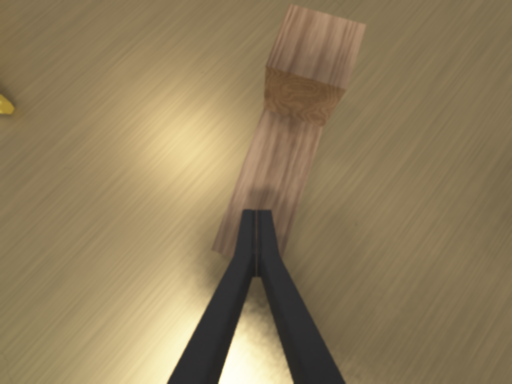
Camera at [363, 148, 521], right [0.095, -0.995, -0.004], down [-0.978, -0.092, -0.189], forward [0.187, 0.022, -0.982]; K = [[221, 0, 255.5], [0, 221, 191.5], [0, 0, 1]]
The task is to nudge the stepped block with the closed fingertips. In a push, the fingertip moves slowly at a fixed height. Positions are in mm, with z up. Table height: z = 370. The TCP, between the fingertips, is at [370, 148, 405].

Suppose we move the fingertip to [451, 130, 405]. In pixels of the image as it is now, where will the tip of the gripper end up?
[301, 85]

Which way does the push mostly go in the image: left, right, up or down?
up

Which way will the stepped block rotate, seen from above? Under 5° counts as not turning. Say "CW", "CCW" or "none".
none
